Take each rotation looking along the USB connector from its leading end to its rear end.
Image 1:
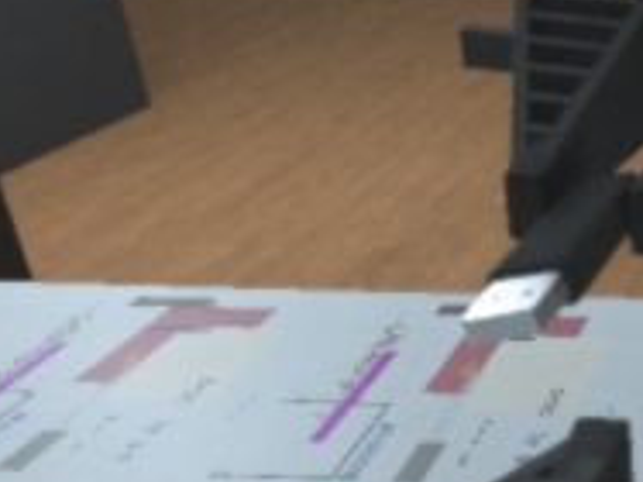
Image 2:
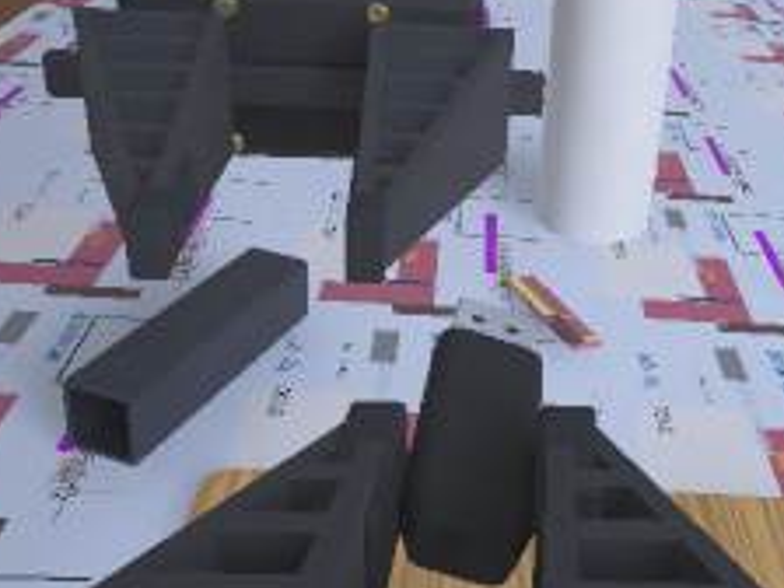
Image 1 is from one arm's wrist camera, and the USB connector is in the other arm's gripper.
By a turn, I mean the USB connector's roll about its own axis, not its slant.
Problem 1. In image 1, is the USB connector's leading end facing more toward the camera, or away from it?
toward
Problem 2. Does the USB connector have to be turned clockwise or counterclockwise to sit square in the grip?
clockwise
